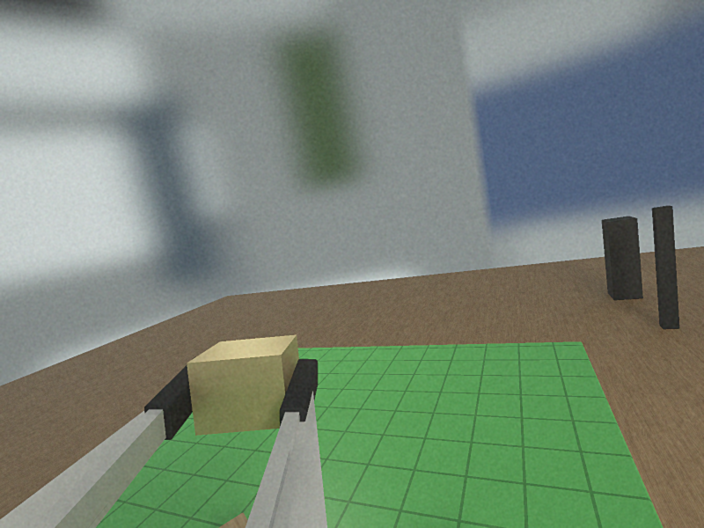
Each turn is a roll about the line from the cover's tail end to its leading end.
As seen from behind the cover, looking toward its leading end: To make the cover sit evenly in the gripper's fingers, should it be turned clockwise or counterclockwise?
clockwise

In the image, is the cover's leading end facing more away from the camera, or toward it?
away

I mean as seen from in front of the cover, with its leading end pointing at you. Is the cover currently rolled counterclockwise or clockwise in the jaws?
clockwise

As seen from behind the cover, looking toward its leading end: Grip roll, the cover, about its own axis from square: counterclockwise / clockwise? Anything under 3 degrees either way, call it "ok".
counterclockwise

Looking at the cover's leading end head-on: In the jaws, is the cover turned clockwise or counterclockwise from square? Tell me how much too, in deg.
clockwise, 6 degrees
